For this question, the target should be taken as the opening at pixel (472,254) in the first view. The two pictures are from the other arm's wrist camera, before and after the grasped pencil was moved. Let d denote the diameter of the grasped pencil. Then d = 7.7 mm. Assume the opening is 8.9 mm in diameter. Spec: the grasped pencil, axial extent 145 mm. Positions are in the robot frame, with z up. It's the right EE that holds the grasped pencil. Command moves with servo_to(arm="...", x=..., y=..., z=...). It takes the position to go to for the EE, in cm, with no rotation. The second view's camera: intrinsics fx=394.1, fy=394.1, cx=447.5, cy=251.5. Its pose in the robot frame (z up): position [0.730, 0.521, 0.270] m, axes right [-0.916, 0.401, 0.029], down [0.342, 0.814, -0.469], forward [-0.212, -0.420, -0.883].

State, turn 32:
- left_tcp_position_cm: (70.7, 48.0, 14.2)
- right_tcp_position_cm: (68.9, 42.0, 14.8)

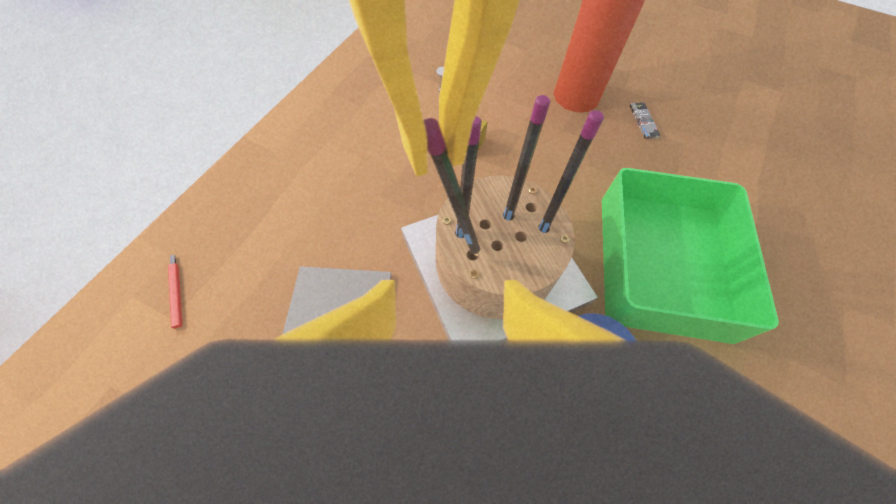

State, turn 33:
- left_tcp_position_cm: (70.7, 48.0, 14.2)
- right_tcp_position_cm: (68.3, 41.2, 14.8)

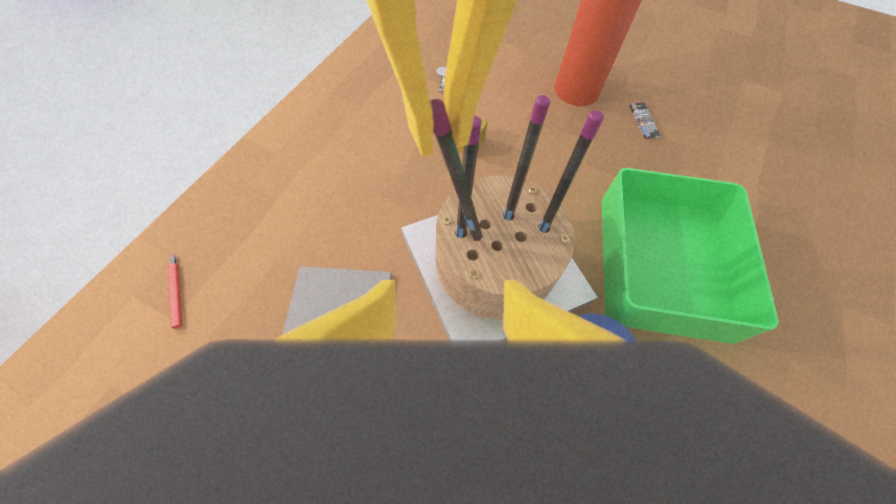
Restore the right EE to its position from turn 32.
servo_to(arm="right", x=68.9, y=42.0, z=14.8)
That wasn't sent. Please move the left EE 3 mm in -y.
servo_to(arm="left", x=70.7, y=47.7, z=14.2)
